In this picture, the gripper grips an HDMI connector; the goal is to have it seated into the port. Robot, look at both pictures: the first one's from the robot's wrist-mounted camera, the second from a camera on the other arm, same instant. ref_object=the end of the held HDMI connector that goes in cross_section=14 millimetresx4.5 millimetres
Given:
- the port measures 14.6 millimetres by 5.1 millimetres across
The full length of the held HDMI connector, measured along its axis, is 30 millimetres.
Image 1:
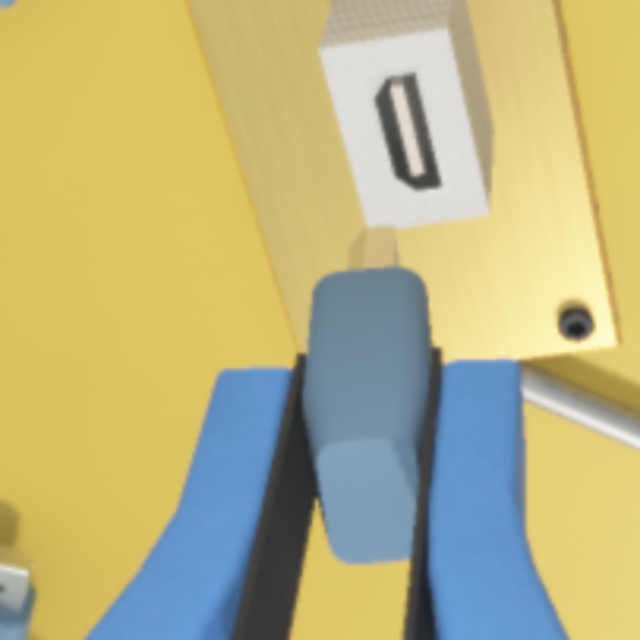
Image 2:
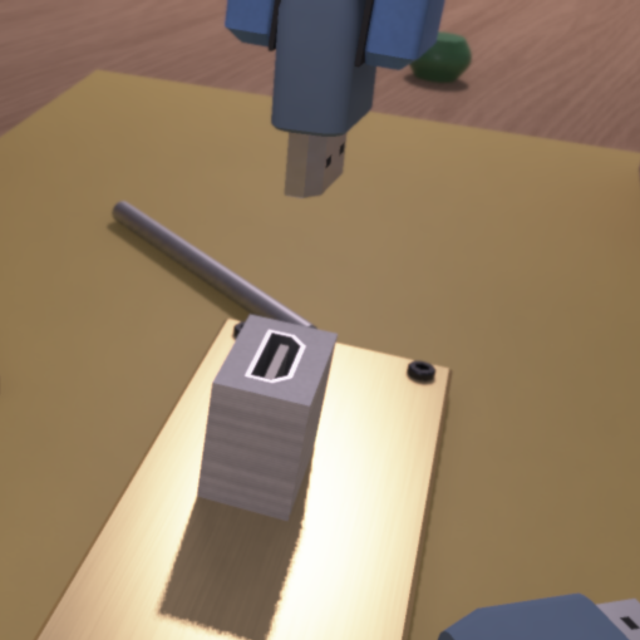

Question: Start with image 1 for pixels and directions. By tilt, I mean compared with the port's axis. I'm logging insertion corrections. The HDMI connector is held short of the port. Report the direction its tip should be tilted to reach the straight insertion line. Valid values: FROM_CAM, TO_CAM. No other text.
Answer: TO_CAM

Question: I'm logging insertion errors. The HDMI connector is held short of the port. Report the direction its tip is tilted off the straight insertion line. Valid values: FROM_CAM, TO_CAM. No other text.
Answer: FROM_CAM

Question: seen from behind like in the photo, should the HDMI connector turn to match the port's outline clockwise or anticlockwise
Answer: anticlockwise

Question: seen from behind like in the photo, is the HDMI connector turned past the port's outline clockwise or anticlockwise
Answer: clockwise

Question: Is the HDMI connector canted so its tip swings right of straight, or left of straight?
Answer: Left

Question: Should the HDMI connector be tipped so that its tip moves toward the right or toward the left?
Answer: Its tip should move toward the right.

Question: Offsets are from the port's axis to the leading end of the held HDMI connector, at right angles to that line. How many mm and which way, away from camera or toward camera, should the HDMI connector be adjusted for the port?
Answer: 1.6 mm toward the camera.

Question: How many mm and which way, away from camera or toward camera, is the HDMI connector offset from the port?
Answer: 1.6 mm away from the camera.

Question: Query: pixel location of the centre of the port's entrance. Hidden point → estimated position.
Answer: (406, 134)

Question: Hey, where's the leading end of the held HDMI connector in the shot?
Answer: (378, 287)

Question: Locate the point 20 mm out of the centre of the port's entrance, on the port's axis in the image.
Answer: (391, 233)

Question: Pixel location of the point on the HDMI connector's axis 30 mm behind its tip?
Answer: (372, 501)

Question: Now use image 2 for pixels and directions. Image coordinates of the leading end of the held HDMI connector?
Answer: (316, 183)

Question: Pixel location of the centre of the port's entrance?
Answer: (277, 357)

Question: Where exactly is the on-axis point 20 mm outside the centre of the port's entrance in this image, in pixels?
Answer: (299, 233)

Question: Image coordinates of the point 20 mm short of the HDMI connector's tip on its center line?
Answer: (329, 35)

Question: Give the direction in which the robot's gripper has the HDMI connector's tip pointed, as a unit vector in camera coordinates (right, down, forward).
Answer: [0.02, 0.89, 0.46]

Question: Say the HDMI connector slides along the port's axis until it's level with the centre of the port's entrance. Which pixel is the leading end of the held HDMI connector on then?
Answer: (286, 354)

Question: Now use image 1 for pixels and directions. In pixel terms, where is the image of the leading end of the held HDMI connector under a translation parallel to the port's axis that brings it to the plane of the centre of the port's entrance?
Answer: (400, 146)
